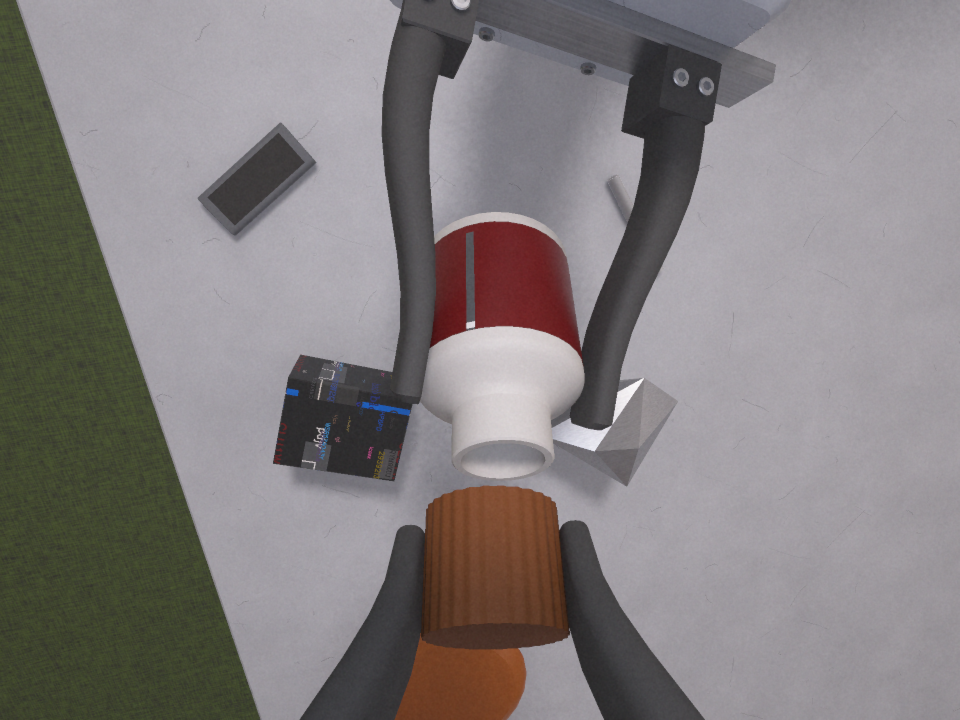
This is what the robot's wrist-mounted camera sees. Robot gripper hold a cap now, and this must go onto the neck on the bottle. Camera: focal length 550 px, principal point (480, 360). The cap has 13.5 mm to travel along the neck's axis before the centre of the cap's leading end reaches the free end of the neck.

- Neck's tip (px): (502, 461)
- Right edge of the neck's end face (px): (552, 460)
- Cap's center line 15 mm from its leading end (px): (493, 577)
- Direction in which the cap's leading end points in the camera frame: [-0.02, -0.81, 0.59]
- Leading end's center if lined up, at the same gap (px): (505, 514)
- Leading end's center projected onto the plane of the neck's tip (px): (489, 458)
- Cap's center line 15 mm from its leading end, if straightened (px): (493, 577)
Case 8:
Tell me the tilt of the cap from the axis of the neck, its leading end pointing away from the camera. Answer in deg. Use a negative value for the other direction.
+1.5
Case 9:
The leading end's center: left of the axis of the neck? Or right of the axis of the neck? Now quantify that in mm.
3 mm left
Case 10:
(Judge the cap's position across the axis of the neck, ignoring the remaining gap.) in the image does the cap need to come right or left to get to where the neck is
right
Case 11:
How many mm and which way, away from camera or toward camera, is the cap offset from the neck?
2 mm toward the camera.
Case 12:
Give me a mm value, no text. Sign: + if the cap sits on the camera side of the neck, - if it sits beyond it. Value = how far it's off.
2
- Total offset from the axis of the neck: 4 mm
